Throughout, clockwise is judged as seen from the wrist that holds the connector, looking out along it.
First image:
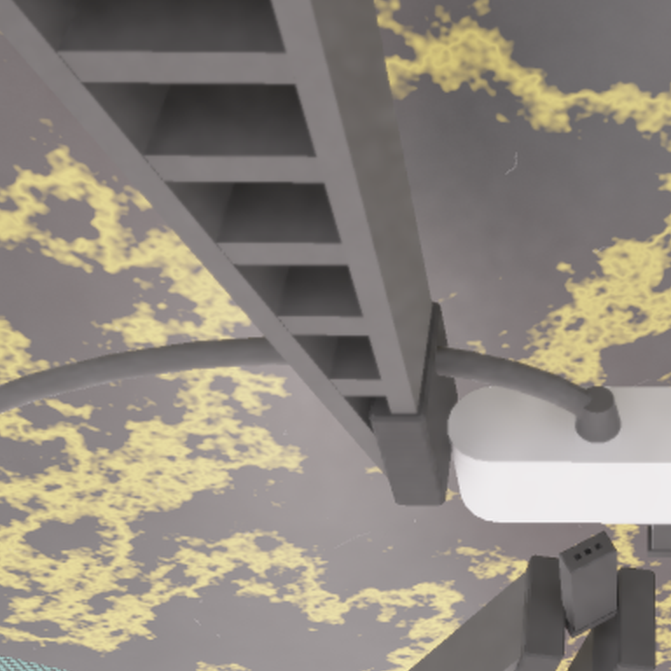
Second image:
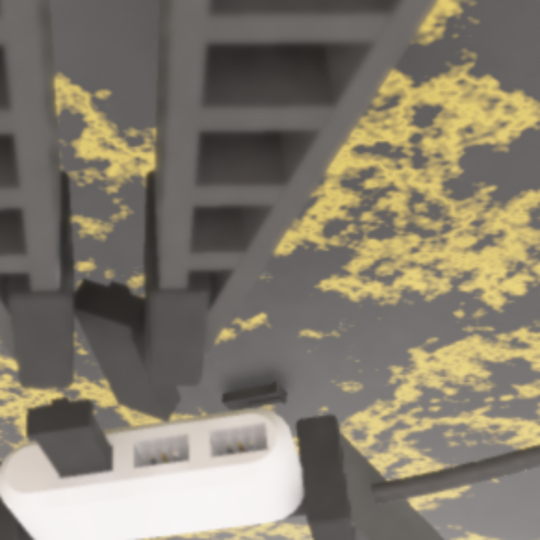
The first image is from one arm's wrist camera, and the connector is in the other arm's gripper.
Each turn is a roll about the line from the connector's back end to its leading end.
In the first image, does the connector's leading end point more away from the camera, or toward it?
toward
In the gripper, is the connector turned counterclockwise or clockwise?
clockwise
